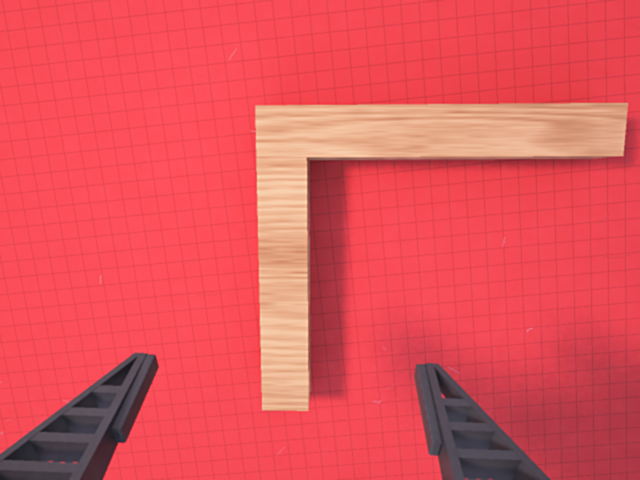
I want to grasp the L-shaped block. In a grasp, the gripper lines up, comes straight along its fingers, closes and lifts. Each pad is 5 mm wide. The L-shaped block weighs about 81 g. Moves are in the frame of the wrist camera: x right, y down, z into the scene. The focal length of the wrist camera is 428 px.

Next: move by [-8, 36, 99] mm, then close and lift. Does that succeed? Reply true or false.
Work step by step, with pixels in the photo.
Open fingertips: [218, 377] and [354, 382]
Their height above the table: 7 mm
Way in: clear.
The fingers overlap it by 18 mm from their tips.
Width at the pads: 21 mm
Once gripped, the pads press on it head-on.
Weight: about 81 g
Center of mass: [367, 199]
The pads can hold that.
Answer: true
